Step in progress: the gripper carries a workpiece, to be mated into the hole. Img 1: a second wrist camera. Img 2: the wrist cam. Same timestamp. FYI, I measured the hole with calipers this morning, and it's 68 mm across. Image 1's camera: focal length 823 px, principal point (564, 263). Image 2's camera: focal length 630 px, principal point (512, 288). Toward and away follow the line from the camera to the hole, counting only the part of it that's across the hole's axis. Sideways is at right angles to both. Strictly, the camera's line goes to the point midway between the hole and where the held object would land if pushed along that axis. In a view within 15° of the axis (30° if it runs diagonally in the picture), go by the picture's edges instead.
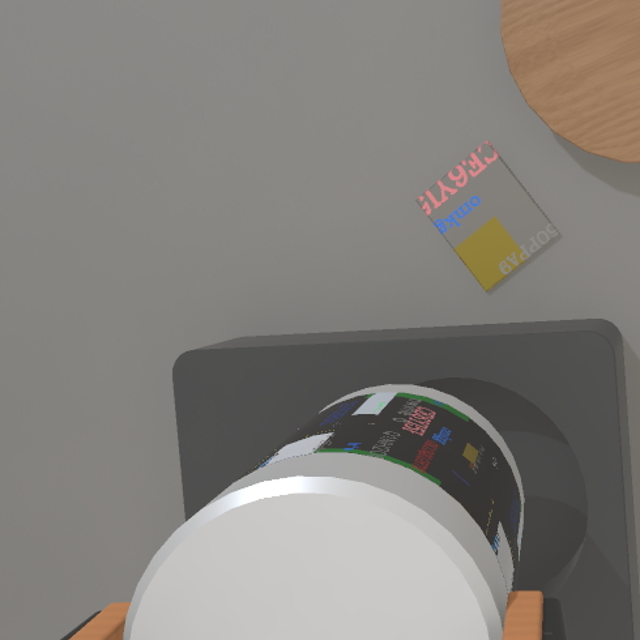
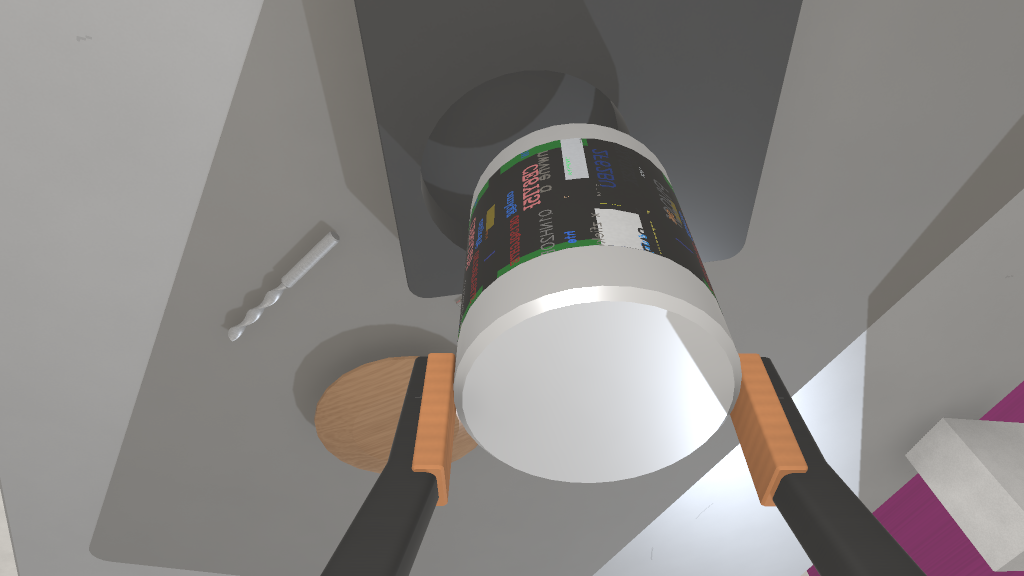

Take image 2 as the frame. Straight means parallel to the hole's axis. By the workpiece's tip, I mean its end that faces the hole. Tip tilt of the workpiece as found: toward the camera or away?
As found, the tip is tilted 3.4° away from the camera.
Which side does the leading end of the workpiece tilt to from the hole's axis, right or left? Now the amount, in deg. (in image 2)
right, 8.2°
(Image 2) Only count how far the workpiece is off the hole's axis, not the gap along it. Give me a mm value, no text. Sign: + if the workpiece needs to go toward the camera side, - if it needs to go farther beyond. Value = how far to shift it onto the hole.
9
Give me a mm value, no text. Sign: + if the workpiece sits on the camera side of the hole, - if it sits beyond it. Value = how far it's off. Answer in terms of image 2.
-9
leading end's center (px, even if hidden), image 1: (401, 504)
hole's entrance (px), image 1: (460, 504)
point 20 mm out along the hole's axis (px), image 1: (437, 533)
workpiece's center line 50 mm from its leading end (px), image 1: (350, 598)
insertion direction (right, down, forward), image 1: [0.15, -0.05, 0.99]
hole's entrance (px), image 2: (528, 176)
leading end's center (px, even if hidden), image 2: (571, 214)
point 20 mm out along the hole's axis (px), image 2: (540, 210)
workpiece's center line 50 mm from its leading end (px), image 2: (586, 325)
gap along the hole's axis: 16 mm
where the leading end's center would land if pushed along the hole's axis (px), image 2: (560, 188)
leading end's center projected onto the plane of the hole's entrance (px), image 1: (421, 484)
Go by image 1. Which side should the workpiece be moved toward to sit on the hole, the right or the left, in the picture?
right
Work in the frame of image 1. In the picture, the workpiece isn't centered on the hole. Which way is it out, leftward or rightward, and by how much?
Leftward, 11 mm
